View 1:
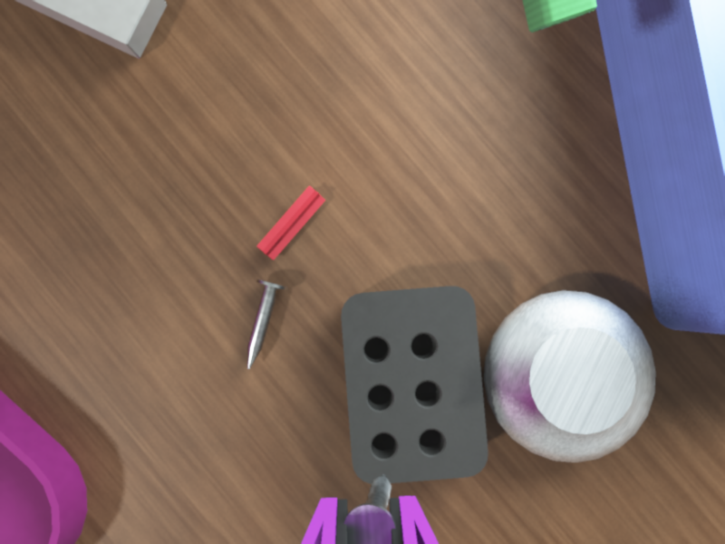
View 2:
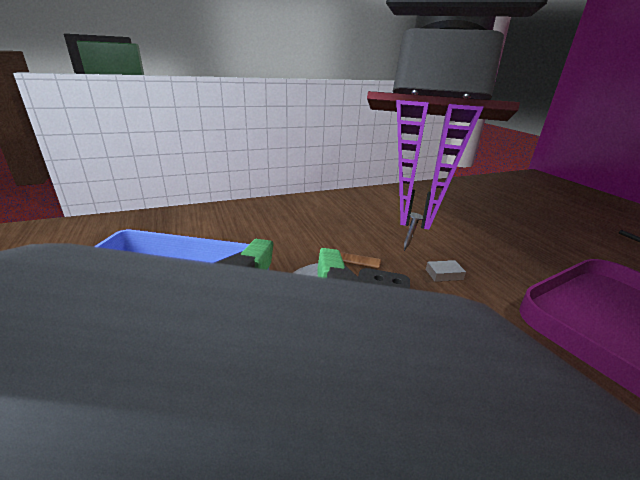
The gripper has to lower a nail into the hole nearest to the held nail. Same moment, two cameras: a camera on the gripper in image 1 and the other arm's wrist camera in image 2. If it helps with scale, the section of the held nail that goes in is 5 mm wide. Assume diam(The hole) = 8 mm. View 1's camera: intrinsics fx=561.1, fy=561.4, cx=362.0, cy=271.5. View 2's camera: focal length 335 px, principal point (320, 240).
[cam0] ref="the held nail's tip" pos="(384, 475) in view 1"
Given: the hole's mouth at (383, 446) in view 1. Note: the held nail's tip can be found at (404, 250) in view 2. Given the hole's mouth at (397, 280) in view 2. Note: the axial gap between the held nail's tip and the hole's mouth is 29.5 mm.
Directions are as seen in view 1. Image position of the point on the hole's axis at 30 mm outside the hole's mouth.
(388, 476)

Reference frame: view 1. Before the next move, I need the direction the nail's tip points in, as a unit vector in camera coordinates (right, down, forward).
[0.14, -0.02, 0.99]

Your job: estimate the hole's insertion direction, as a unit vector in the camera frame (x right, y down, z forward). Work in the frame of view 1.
[0.00, 0.05, 1.00]

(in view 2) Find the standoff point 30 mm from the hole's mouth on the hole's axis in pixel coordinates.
(403, 249)

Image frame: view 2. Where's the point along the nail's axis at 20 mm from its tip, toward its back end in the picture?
(412, 228)

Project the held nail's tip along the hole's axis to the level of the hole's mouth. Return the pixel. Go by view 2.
(398, 281)

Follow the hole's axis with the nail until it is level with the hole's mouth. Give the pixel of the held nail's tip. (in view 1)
(380, 446)

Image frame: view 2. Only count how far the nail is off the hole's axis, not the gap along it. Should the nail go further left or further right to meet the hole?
left

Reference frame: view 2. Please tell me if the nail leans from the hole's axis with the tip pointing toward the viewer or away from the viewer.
toward

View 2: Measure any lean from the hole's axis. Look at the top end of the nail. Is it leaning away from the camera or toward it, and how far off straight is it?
Away from the camera, 4 degrees

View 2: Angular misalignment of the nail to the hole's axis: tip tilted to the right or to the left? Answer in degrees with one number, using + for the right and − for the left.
-8

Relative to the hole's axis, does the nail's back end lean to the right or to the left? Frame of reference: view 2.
right

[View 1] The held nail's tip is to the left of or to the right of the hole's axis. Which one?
left

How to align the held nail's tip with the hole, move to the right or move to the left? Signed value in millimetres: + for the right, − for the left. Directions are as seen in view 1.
1.0
